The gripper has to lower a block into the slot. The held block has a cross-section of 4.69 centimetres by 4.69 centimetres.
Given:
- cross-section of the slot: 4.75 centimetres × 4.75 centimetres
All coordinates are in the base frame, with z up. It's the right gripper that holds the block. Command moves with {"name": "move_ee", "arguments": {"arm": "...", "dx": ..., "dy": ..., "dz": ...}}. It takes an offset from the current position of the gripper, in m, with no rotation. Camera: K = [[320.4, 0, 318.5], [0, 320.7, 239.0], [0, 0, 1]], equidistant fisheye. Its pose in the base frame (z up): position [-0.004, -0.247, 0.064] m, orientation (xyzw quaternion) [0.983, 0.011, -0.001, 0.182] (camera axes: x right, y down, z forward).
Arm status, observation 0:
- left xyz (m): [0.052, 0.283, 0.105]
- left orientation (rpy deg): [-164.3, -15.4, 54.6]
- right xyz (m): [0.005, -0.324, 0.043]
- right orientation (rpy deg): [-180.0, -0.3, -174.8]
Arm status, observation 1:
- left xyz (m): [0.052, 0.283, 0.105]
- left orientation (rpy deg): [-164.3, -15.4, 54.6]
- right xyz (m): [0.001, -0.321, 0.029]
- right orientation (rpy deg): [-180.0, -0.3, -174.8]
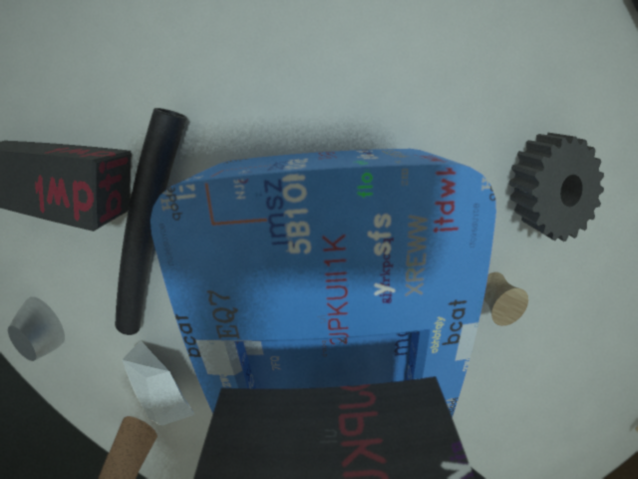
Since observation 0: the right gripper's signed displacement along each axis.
[-0.004, 0.003, -0.014]
